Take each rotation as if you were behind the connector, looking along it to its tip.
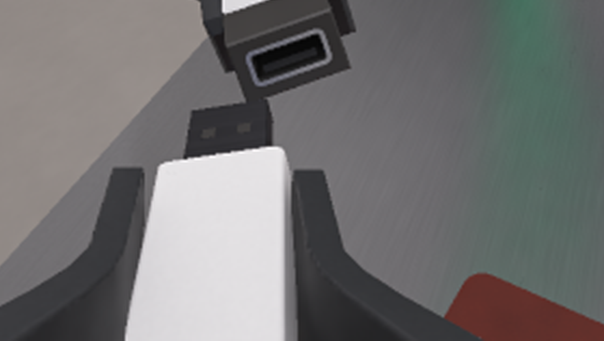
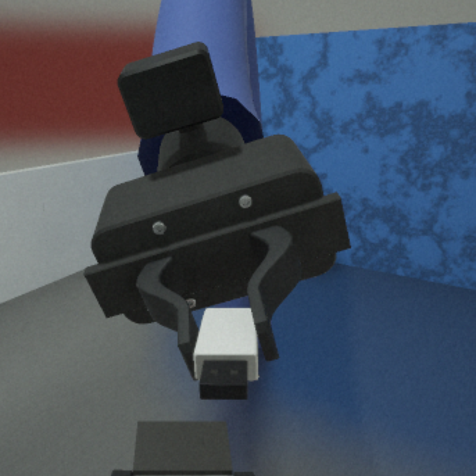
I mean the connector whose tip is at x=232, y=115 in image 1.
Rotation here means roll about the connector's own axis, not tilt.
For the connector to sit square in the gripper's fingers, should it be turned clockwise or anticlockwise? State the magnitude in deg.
Clockwise, 14°
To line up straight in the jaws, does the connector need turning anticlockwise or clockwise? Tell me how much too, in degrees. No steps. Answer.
Clockwise, 14°
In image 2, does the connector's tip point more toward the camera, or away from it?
Toward
